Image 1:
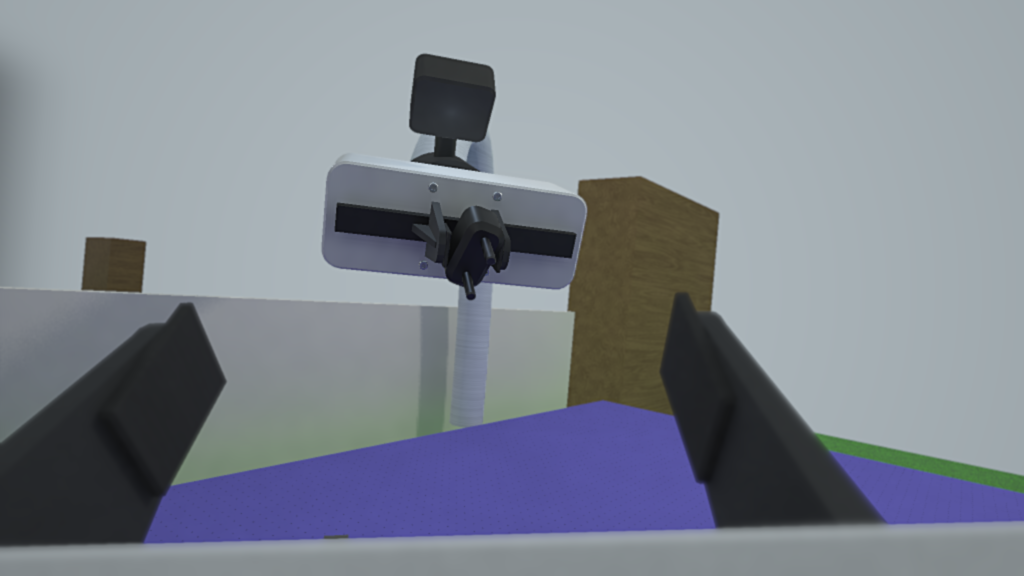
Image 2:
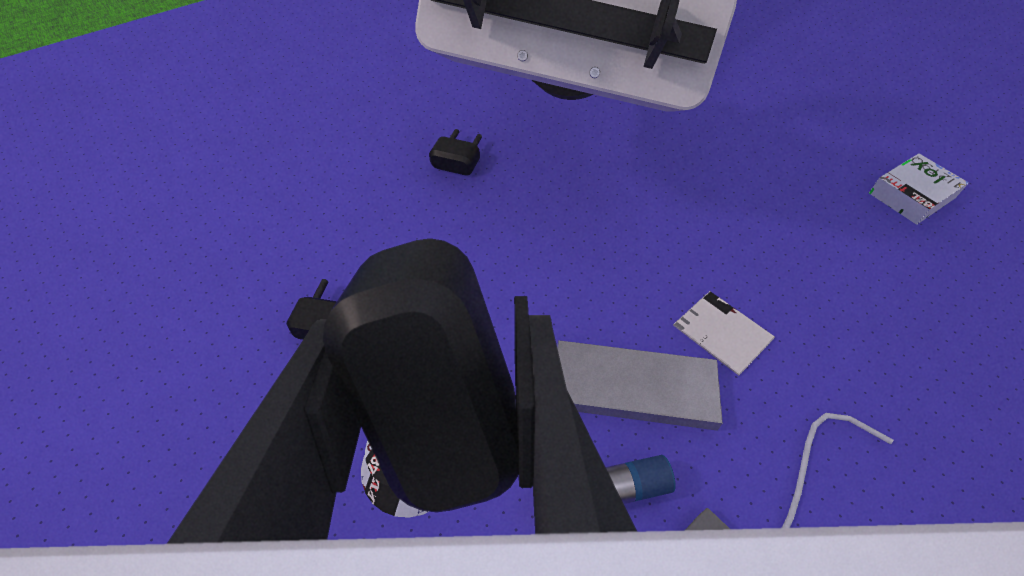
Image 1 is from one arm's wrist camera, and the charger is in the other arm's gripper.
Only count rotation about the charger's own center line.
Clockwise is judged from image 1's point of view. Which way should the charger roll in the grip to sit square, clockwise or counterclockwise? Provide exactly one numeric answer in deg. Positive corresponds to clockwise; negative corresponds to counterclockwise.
-15.6

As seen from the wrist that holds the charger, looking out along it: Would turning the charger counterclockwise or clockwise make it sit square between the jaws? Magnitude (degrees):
15.6 degrees clockwise
